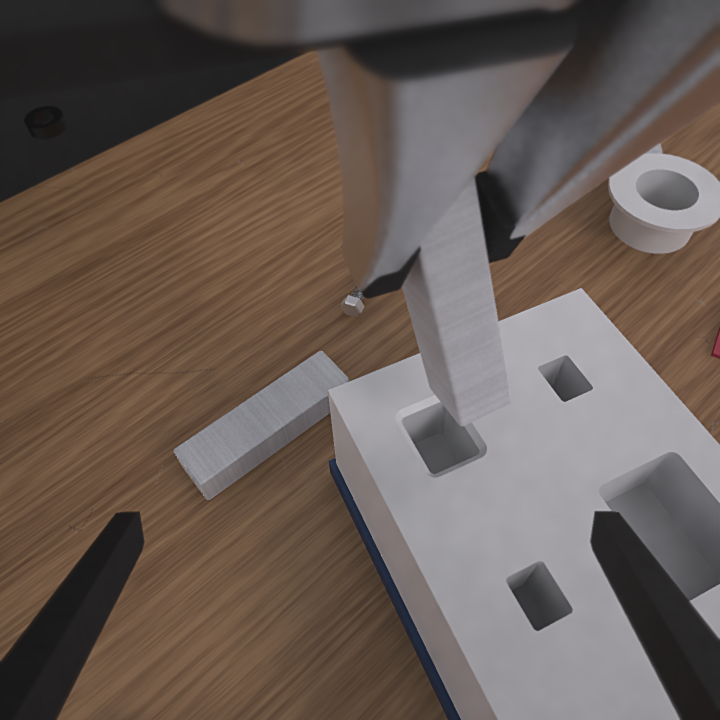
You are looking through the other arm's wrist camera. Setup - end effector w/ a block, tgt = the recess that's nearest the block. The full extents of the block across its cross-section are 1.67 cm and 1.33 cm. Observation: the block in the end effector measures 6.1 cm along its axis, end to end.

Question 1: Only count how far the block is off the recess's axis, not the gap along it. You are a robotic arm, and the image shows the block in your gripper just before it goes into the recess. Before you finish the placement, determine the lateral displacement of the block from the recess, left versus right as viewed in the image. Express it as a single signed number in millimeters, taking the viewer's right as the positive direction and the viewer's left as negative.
+4.9 mm
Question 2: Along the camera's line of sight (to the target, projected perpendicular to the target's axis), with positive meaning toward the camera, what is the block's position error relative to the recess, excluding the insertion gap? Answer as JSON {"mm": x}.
{"mm": -3.6}
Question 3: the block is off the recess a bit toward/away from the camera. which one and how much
away, 3.6 mm
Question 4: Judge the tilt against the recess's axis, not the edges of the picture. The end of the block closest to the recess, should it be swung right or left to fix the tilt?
It should be swung left.
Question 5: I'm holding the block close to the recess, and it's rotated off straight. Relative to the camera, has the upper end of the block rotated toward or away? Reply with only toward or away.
away
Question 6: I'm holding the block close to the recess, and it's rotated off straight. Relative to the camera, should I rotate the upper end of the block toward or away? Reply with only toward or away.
toward
